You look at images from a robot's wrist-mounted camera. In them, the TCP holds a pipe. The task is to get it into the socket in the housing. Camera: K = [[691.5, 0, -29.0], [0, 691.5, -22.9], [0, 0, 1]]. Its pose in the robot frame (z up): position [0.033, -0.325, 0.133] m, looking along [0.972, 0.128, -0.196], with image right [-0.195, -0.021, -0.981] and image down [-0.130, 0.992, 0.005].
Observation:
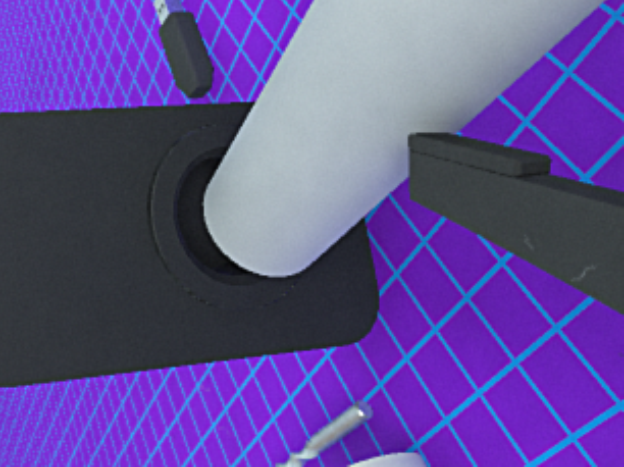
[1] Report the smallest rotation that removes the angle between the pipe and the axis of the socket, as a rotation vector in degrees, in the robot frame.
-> [4, -11, -24]
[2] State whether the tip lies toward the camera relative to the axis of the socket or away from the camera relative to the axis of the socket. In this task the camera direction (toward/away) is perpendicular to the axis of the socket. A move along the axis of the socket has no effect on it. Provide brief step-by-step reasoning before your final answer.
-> Tip at (262, 216), socket at (234, 214)
Gap along the axis ≈ 9.6 mm
Pushed straight in, it lands at (238, 214)
Its miss has a component of 3.8 px away from the camera
Scale that way ≈ 3.84 px/mm
Offset = 3.8 / 3.84 = 1.0 mm
Answer: Away
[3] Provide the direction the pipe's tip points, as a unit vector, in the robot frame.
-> [0.67, 0.72, -0.19]
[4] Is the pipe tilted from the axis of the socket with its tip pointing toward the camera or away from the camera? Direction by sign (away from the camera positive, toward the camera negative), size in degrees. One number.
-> +16
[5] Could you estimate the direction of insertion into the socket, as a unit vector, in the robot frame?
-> [0.92, 0.39, 0.00]
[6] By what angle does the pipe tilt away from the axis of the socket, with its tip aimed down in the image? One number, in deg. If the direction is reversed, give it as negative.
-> +22
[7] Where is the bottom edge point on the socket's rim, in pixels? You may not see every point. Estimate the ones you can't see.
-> (235, 276)
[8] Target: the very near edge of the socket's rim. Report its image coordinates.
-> (181, 208)
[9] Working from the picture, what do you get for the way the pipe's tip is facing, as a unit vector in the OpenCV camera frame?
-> [0.04, 0.63, 0.78]
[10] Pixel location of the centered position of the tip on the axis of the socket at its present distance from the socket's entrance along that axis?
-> (258, 217)
